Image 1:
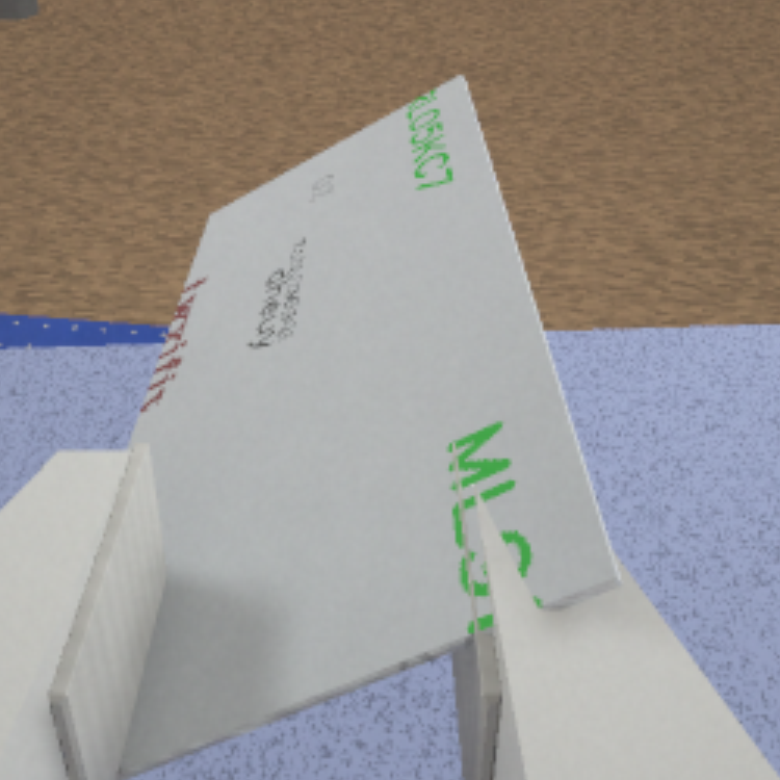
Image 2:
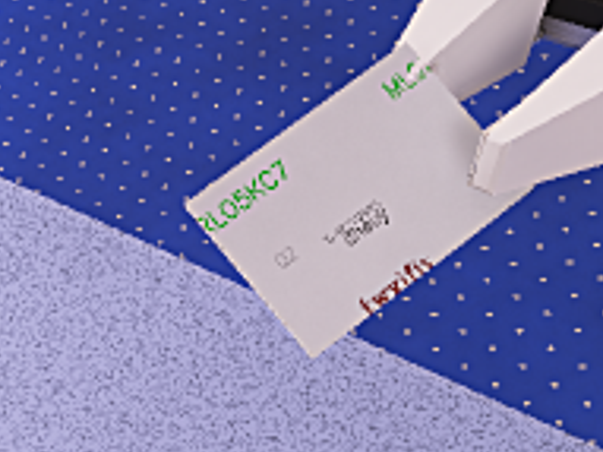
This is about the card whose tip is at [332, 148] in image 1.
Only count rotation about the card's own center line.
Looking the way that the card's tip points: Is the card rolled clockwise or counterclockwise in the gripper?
Counterclockwise
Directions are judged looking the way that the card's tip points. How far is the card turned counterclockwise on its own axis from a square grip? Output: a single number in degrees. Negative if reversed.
32
